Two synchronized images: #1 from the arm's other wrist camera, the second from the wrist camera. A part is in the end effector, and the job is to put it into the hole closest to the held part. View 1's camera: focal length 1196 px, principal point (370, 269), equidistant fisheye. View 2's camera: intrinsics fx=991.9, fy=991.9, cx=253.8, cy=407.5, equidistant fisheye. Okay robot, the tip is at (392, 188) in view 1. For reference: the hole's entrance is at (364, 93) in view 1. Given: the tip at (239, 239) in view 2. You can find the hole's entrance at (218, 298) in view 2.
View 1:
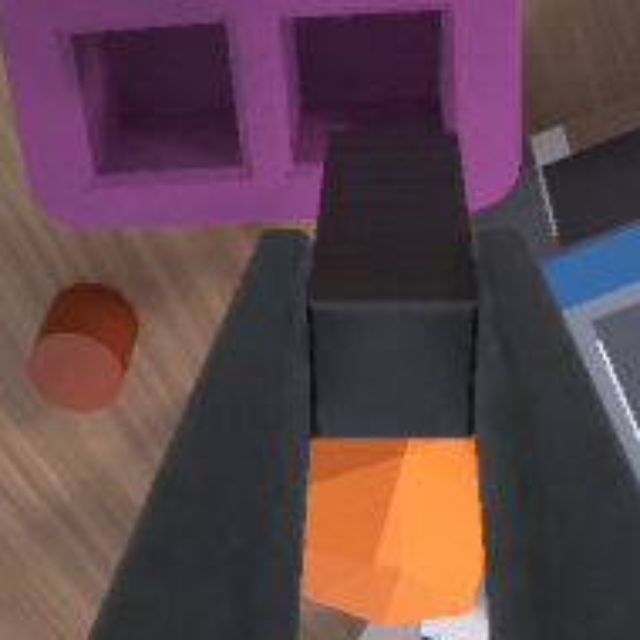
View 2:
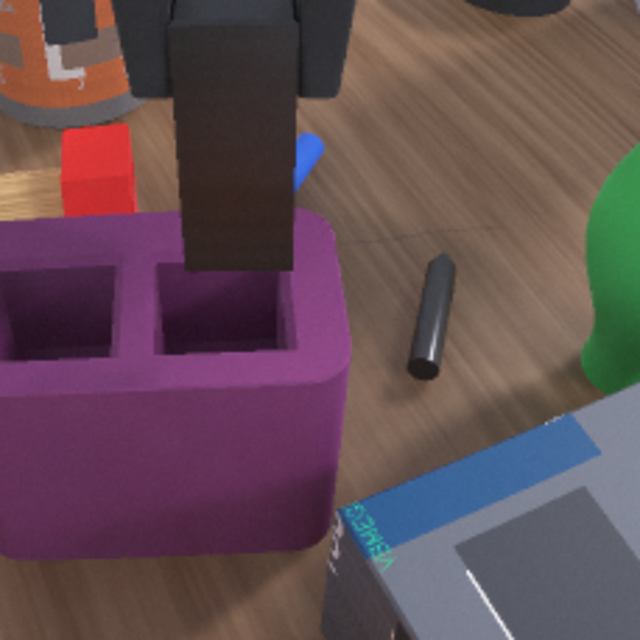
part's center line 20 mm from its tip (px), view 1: (392, 269)
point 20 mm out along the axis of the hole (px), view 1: (361, 159)
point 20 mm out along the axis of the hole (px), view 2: (215, 204)
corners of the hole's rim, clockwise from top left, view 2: (155, 256), (278, 252), (287, 343), (153, 349)
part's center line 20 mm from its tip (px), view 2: (237, 126)
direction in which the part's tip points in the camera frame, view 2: [0.01, 0.65, 0.76]
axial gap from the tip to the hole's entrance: 0.0176 m
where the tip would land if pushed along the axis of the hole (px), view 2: (240, 320)
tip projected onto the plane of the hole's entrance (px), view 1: (392, 128)
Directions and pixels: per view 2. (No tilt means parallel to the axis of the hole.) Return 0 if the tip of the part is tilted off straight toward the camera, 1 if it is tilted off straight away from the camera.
0
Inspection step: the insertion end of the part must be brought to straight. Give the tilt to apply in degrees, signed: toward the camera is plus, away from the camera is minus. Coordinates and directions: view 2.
-2°
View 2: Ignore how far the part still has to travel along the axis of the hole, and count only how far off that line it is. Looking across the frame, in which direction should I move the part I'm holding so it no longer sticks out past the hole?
To the left.
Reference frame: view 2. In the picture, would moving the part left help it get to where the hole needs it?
Yes
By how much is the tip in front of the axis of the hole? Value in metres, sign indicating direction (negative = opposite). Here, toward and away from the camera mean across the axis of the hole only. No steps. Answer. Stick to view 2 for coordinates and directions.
0.0052
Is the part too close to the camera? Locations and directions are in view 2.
Yes.
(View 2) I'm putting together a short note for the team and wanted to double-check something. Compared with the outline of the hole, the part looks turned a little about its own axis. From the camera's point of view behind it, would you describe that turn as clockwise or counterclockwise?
Clockwise
